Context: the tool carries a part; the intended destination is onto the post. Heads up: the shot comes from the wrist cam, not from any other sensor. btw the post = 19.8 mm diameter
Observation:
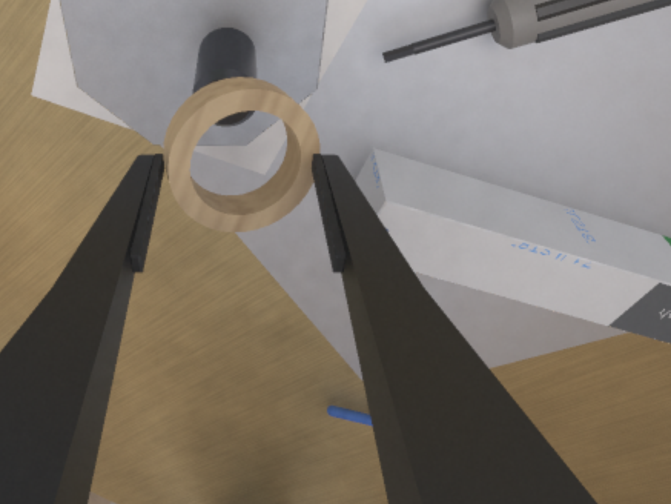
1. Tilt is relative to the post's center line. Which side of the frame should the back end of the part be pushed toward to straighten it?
Left
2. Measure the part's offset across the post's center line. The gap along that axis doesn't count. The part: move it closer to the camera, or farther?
Closer
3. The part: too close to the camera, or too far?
Too far
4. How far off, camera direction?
4.2 mm too far from the camera.
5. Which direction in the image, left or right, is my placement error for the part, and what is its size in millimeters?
Right, 3.4 mm
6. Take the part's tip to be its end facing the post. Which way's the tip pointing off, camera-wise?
Away from the camera.
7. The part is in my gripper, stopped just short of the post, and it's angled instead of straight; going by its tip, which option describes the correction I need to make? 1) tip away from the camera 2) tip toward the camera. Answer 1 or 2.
2
